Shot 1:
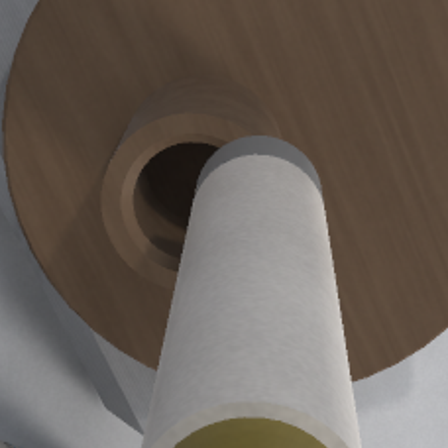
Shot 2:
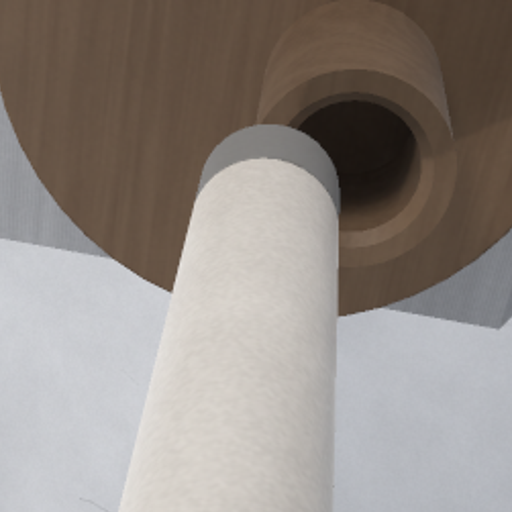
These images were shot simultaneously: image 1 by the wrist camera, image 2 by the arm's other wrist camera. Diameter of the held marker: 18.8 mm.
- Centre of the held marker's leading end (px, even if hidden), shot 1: (258, 196)
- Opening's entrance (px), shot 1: (193, 205)
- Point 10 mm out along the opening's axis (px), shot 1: (190, 223)
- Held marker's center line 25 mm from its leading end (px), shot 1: (257, 246)
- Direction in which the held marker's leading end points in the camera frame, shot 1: [-0.02, -0.36, 0.93]
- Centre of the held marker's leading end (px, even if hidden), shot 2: (269, 189)
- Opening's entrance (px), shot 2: (352, 172)
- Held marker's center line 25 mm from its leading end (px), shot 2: (259, 271)
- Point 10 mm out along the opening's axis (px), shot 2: (352, 200)
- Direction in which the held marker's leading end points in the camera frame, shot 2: [0.06, -0.58, 0.81]
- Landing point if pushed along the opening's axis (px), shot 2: (273, 158)
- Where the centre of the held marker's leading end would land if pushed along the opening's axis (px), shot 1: (259, 177)

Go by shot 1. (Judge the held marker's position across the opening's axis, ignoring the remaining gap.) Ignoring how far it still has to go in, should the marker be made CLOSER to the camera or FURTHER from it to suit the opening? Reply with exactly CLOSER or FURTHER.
FURTHER

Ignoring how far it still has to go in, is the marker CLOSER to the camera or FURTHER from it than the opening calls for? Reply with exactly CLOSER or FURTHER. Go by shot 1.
CLOSER
